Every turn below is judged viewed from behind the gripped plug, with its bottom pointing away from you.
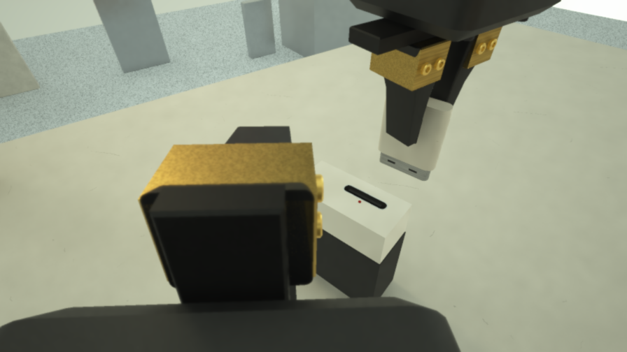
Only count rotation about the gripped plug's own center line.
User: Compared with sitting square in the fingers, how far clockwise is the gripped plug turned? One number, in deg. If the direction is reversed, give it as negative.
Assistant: -15
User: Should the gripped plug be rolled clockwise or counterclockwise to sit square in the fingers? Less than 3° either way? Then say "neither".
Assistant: Clockwise
